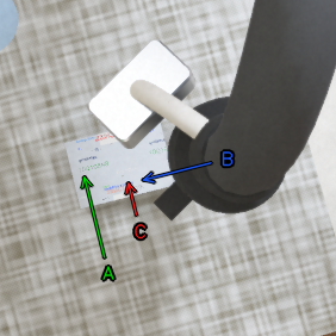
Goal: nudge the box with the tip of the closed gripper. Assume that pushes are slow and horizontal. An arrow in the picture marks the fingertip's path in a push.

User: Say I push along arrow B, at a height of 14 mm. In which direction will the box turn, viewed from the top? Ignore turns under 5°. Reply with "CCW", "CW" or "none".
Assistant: CW
